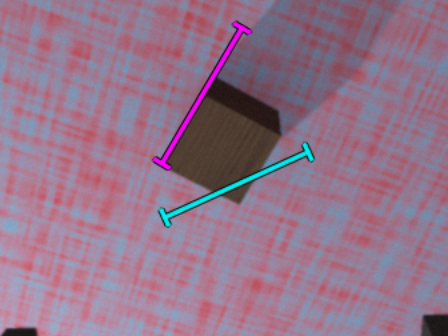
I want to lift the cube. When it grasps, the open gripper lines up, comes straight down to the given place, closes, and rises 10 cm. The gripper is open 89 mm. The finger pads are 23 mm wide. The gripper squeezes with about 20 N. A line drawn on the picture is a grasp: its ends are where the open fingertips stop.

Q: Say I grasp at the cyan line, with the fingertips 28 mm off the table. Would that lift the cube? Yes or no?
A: No
